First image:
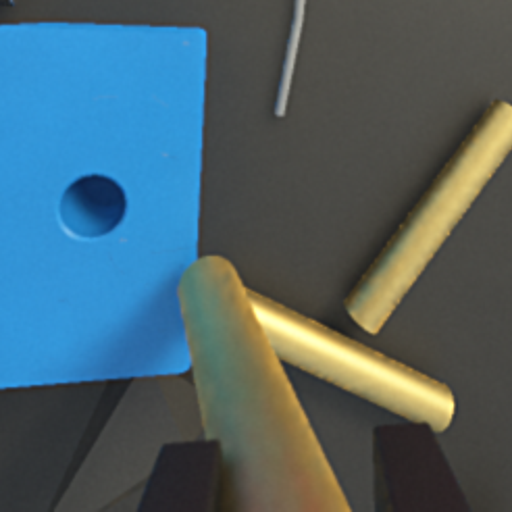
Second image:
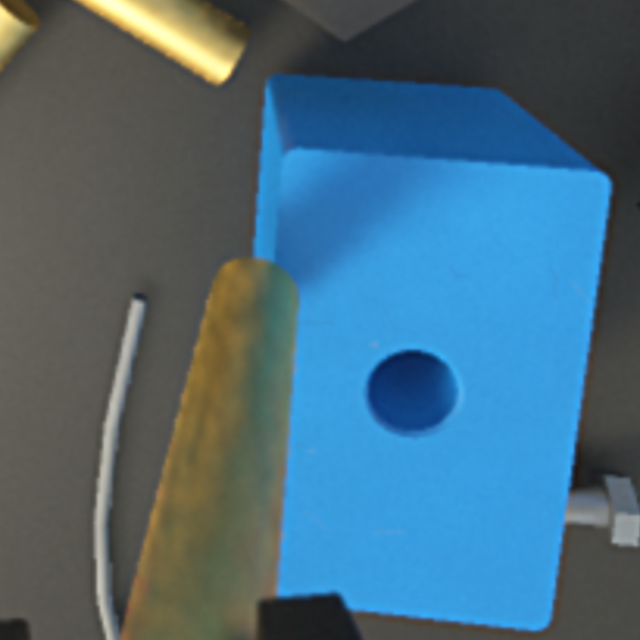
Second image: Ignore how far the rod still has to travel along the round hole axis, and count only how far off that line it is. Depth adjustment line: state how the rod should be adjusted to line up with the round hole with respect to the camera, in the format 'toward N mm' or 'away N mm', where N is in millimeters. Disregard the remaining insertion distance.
away 24.8 mm

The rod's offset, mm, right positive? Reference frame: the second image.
-21.3 mm

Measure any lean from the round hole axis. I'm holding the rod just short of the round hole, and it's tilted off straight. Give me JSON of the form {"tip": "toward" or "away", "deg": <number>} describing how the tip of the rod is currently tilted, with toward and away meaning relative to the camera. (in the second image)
{"tip": "toward", "deg": 2}

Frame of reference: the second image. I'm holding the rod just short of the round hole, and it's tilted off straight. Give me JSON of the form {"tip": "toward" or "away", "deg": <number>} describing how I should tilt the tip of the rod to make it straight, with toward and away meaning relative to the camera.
{"tip": "away", "deg": 2}

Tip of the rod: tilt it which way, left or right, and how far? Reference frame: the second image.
9° to the left

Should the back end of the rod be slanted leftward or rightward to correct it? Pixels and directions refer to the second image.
It should be slanted rightward.

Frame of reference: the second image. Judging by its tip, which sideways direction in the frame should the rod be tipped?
Left
